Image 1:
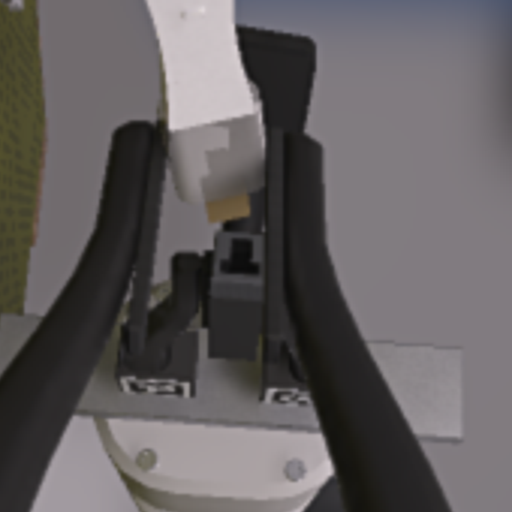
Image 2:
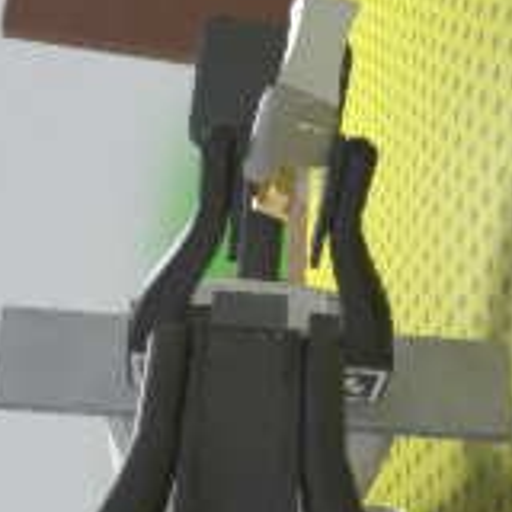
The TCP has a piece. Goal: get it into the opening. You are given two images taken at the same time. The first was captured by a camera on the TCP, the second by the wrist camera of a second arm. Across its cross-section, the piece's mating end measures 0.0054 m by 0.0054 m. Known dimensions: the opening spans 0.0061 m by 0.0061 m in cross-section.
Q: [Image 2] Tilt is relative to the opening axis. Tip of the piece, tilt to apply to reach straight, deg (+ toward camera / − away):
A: 7°
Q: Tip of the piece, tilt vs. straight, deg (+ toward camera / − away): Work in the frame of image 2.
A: -7°
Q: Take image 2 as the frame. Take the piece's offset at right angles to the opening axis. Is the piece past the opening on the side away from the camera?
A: Yes
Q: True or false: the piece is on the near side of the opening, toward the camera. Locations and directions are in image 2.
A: False
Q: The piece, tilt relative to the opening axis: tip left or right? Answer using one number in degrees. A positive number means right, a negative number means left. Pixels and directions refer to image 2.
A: -9
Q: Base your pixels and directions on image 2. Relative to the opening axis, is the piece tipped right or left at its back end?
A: right
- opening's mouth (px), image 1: (241, 256)
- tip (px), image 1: (226, 204)
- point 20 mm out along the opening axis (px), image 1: (247, 190)
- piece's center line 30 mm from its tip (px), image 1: (195, 30)
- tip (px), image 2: (275, 204)
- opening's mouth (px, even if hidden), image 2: (249, 314)
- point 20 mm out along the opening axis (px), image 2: (257, 201)
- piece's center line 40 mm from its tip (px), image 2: (324, 16)
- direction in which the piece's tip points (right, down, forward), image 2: [-0.19, 0.84, -0.51]
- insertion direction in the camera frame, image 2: [-0.03, 0.78, -0.62]
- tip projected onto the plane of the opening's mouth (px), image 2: (267, 352)
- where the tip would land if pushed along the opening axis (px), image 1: (220, 294)
